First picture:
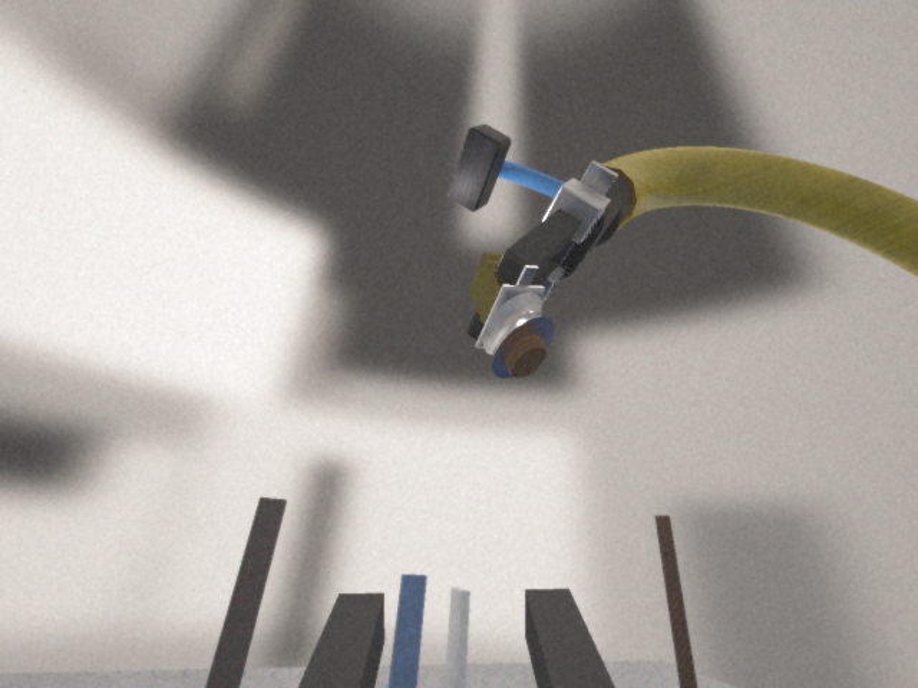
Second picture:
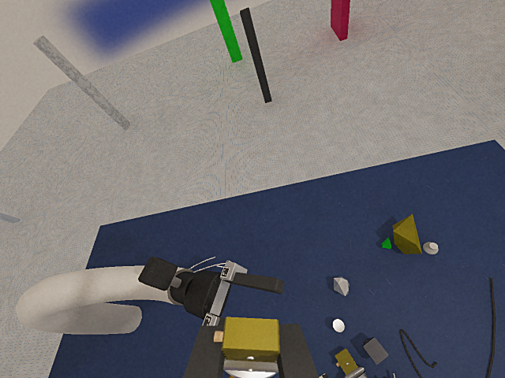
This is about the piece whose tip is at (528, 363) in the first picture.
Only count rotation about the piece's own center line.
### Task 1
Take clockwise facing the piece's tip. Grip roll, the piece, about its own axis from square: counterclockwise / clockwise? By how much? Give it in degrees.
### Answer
Counterclockwise, 4 degrees
